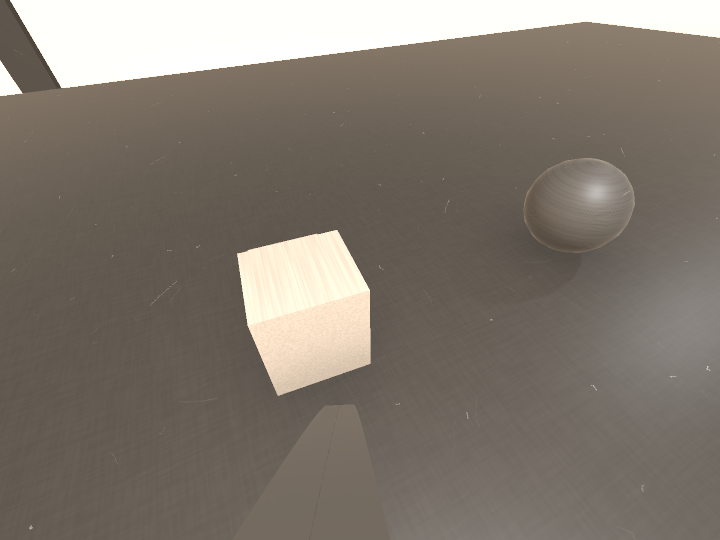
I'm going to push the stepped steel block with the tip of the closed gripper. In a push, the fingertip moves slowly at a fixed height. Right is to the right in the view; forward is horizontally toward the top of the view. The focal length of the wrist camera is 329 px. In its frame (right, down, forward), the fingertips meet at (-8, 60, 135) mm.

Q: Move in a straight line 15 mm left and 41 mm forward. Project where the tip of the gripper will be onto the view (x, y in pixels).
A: (313, 333)

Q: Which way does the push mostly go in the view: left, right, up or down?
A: up

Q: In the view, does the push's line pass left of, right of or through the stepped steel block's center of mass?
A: Through it

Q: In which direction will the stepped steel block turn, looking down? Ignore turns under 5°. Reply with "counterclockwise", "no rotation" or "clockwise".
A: no rotation
